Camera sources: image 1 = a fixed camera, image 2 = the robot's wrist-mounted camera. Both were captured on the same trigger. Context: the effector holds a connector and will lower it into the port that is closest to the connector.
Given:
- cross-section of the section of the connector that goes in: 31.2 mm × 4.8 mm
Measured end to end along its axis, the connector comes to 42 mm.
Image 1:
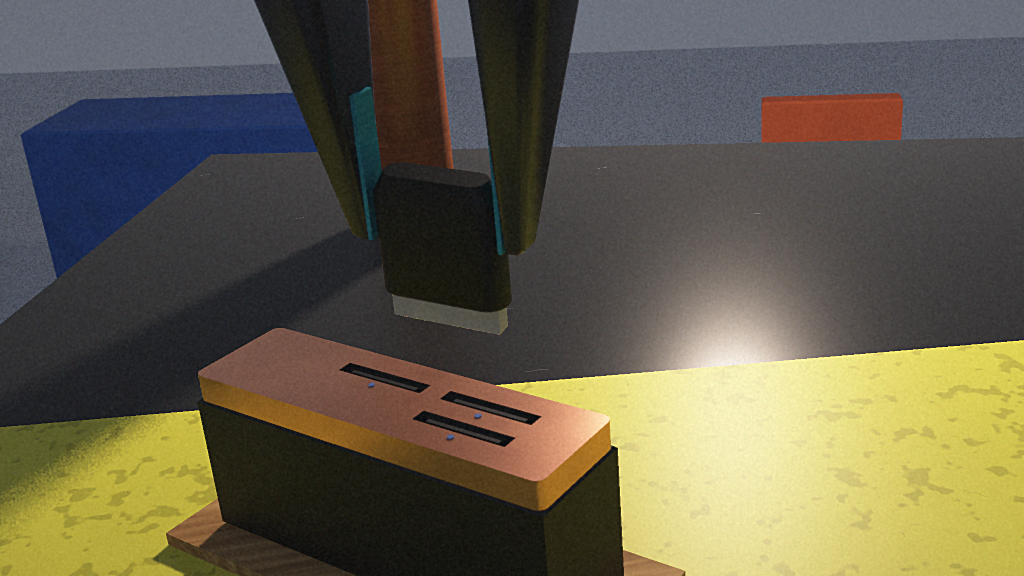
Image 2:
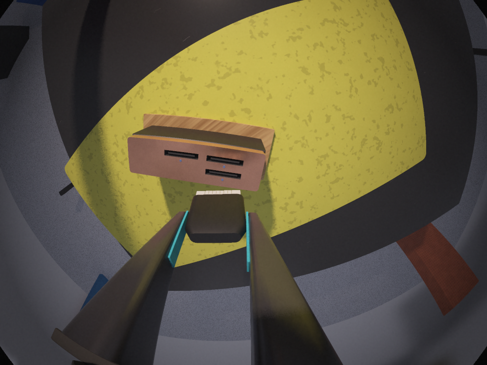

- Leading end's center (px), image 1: (450, 320)
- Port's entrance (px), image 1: (462, 428)
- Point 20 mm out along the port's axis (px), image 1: (455, 363)
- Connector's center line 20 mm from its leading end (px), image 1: (443, 253)
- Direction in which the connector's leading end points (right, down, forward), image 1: [0.06, 0.86, 0.50]
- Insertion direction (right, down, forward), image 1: [0.08, 0.91, 0.41]
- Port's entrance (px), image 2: (223, 174)
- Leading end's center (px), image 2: (218, 193)
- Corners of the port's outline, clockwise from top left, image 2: (205, 168), (241, 174), (240, 179), (205, 174)
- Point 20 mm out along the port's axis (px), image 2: (220, 184)
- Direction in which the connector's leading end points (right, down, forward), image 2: [-0.06, -0.53, 0.84]
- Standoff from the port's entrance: 0.0328 m
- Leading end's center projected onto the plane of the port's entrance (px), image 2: (223, 174)
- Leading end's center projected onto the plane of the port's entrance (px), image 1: (462, 428)
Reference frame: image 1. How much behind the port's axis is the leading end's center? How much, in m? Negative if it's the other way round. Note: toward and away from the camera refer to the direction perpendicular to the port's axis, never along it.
-0.0001
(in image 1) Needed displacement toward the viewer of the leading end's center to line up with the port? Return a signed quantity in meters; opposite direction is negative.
-0.0001
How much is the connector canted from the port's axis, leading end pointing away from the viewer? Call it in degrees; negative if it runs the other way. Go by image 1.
6.2
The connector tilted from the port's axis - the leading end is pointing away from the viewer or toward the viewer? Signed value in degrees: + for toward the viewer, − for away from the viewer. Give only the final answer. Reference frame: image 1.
-6.2
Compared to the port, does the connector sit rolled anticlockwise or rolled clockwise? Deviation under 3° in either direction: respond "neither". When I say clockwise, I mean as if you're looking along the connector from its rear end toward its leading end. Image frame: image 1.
Anticlockwise
